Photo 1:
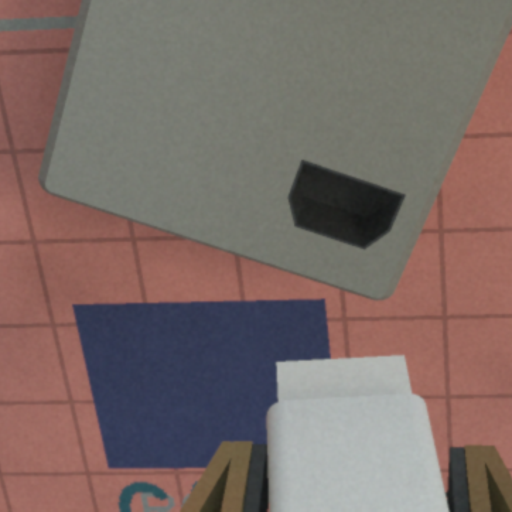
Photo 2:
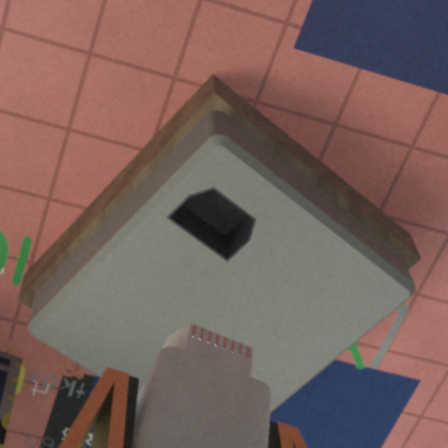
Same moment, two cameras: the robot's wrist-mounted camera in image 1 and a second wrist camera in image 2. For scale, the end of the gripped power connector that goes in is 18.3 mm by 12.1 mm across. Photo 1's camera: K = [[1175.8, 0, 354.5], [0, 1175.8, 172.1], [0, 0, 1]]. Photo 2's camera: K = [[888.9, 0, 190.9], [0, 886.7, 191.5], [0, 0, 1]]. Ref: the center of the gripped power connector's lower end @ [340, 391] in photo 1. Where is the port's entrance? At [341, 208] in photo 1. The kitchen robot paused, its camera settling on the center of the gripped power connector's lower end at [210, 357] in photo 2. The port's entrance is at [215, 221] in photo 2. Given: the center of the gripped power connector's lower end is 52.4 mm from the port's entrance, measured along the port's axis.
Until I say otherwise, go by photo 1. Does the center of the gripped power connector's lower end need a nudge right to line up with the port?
no
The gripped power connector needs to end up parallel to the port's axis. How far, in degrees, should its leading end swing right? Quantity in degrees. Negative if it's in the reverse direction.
8.5
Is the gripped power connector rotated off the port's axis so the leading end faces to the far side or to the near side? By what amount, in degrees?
1.4 degrees to the far side
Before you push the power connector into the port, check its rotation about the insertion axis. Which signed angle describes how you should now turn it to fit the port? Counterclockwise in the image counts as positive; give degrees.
-19.3°
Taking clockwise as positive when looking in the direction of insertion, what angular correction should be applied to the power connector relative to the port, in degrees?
19.3°
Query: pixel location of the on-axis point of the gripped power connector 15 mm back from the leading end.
[349, 461]
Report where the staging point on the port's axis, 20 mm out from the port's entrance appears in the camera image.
[332, 266]
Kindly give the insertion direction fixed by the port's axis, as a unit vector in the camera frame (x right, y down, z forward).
[0.06, -0.47, 0.88]
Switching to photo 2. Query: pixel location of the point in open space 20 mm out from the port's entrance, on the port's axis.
[219, 268]
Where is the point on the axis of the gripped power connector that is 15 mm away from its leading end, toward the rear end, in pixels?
[201, 409]
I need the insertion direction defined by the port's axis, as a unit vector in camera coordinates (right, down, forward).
[-0.02, -0.50, 0.87]
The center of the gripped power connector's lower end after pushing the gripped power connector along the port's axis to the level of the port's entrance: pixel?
[202, 215]
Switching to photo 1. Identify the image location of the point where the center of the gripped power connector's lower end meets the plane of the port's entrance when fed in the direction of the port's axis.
[362, 210]
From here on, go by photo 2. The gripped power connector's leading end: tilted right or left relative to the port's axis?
right
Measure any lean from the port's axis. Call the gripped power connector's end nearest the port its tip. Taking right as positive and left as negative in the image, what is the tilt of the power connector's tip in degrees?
7.9°
